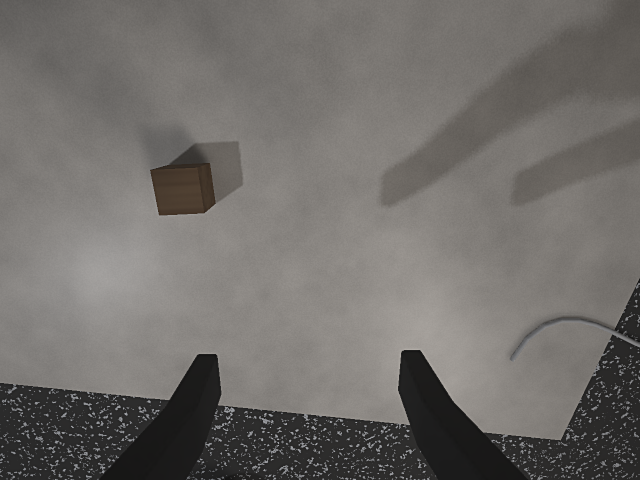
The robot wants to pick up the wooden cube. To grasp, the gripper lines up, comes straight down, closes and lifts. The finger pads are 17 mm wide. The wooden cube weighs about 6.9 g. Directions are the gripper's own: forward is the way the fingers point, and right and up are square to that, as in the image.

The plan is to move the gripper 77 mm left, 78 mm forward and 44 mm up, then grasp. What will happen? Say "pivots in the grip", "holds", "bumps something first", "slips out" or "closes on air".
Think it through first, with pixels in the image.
Open fingertips: (94, 200) and (216, 199)
Their height above the table: 18 mm
Way in: clear.
The fingers overlap it by 5 mm from their tips.
Width at the pads: 22 mm
Once gripped, the pads press on it head-on.
Weight: about 6.9 g
Center of mass: (185, 188), 5 mm horizontally from the middle of where it's gripped
The pads can hold that.
Answer: holds
